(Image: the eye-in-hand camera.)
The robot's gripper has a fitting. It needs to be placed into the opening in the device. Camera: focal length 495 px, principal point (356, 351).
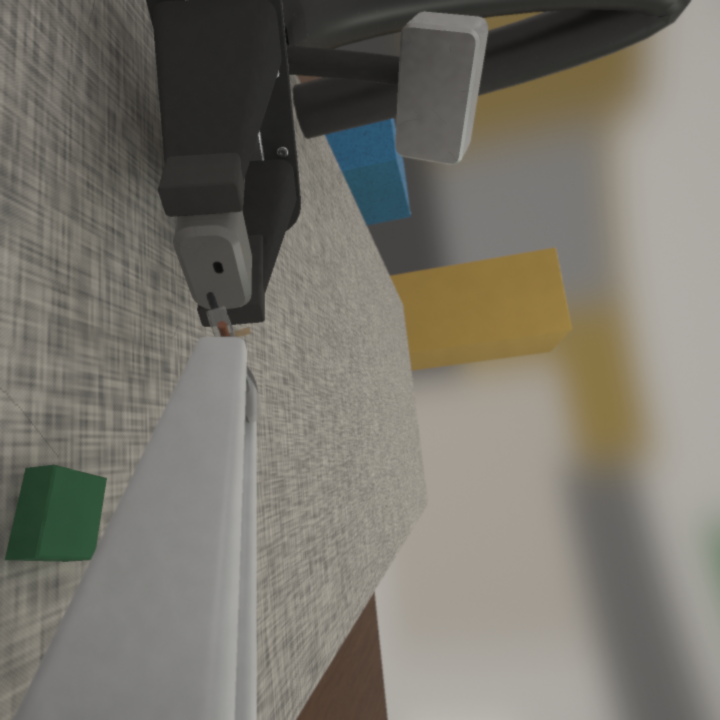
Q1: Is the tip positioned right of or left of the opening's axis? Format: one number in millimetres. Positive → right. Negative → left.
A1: -1

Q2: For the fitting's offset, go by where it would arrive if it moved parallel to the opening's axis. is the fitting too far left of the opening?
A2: yes

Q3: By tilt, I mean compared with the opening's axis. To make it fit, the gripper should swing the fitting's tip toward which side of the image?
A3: Right

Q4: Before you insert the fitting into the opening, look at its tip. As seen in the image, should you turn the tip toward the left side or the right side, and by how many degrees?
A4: The right side, 18 degrees

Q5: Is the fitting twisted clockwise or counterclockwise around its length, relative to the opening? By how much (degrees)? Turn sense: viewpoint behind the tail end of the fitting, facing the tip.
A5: clockwise, 2°

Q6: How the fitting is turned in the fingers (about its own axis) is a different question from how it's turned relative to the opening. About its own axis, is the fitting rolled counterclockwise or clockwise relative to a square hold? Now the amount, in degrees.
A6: 0°

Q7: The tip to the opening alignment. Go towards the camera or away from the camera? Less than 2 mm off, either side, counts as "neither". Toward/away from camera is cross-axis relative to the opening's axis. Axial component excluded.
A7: neither
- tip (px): (210, 296)
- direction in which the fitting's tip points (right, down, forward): [-0.40, -0.77, 0.50]
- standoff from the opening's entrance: 11 mm
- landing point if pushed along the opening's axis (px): (213, 268)
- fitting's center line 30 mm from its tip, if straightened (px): (202, 388)
